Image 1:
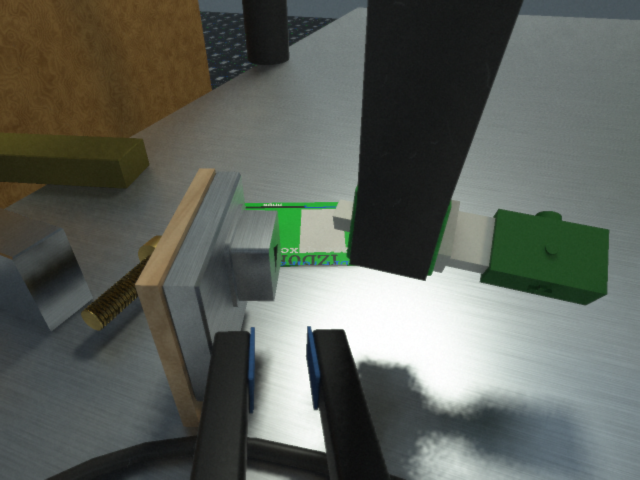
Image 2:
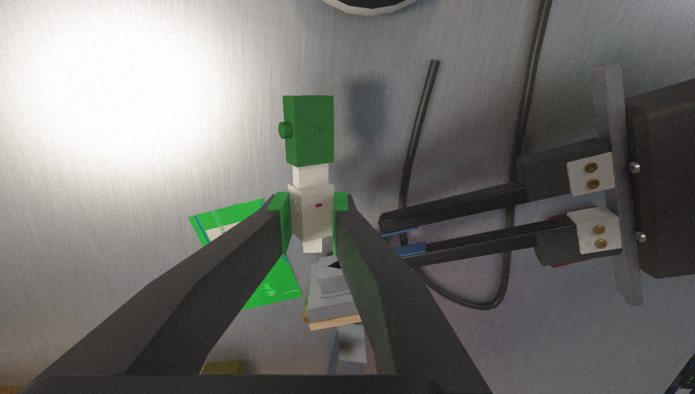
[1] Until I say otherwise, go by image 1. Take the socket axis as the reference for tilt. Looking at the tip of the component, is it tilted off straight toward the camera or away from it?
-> Away
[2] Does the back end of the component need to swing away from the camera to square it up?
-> Yes
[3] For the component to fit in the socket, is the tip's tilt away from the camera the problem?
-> Yes
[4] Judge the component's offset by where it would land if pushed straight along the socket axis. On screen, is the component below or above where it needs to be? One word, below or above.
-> above
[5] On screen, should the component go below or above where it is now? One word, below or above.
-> below
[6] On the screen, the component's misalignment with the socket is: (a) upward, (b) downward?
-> (a) upward
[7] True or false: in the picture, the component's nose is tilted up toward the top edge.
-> True
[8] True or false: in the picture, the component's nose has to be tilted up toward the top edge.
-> False
